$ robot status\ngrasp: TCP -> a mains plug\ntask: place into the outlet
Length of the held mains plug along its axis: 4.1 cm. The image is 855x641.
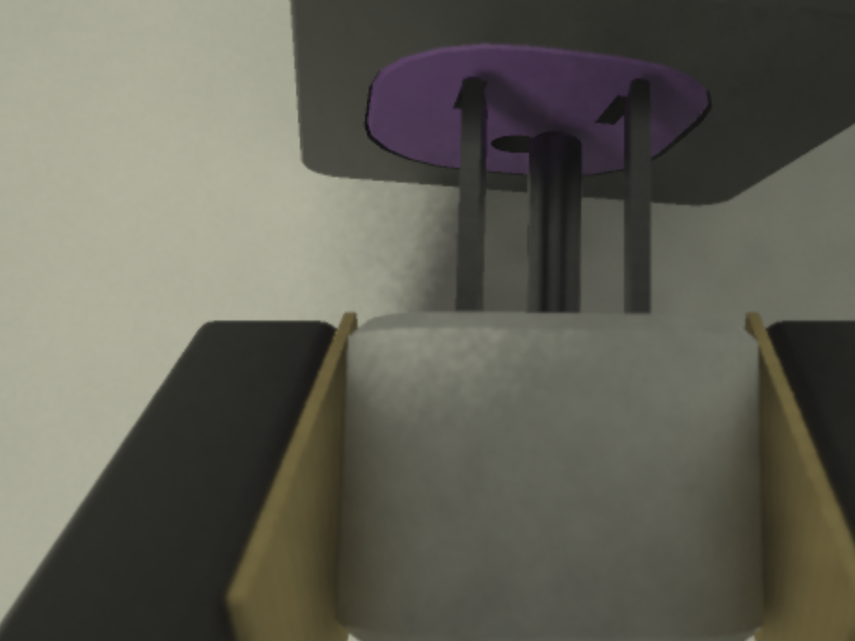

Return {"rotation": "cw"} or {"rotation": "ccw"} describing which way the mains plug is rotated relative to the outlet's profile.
{"rotation": "ccw"}

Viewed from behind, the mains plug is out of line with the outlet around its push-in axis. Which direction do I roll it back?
Clockwise

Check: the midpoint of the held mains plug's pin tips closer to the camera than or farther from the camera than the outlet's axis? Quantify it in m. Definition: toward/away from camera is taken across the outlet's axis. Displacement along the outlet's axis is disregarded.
0.0050 m closer

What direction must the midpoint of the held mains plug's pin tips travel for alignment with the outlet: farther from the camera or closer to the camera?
Farther

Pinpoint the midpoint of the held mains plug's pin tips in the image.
[555, 115]

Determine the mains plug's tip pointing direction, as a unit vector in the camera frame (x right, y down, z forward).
[0.01, -0.99, 0.15]

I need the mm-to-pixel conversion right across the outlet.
11.1

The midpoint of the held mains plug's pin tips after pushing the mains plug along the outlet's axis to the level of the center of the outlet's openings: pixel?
[556, 103]

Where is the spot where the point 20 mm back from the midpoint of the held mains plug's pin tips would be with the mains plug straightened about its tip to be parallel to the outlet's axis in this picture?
[552, 351]
